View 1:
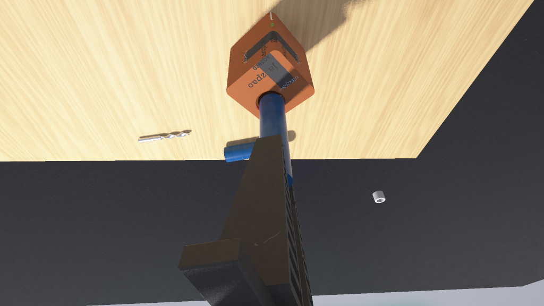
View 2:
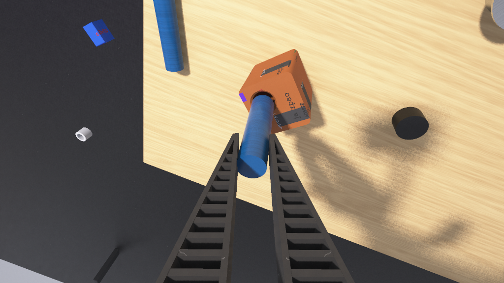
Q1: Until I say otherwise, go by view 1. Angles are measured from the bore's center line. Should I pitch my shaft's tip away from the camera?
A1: No.
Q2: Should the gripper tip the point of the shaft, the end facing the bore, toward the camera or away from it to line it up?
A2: Toward the camera
